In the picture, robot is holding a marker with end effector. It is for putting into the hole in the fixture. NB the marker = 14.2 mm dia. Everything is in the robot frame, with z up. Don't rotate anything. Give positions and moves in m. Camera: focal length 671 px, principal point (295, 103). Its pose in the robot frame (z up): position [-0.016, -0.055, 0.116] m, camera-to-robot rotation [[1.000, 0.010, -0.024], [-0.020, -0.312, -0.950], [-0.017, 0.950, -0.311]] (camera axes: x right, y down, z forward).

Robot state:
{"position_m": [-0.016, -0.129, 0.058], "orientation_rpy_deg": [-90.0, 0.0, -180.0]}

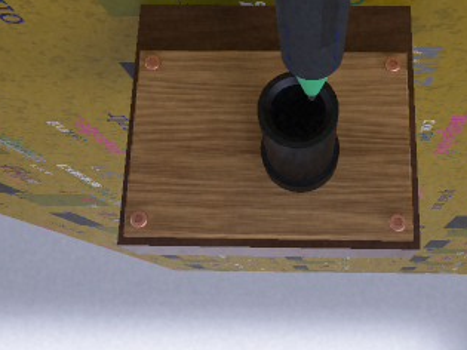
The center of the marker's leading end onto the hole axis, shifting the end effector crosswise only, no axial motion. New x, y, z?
[-0.020, -0.129, 0.061]

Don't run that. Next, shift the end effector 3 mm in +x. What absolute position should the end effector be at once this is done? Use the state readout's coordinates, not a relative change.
[-0.013, -0.129, 0.058]

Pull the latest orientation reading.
[-90.0, 0.0, -180.0]
